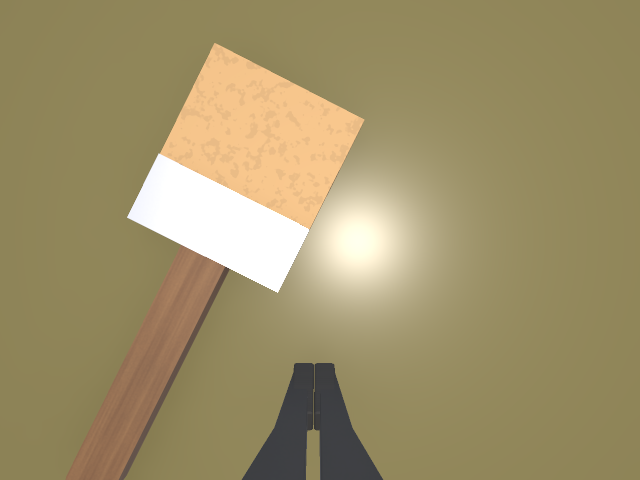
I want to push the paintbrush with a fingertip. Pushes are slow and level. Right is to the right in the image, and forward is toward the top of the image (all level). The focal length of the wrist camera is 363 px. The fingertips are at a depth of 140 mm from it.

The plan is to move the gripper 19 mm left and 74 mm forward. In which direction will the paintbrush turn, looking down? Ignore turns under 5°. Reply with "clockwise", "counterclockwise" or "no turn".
counterclockwise

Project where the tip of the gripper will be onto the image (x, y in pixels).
(264, 178)

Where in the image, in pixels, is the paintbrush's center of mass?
(214, 241)

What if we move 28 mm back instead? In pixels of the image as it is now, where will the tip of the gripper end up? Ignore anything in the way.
(314, 443)

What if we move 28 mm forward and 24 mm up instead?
(313, 313)

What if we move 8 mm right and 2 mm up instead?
(334, 372)

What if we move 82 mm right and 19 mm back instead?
(525, 418)
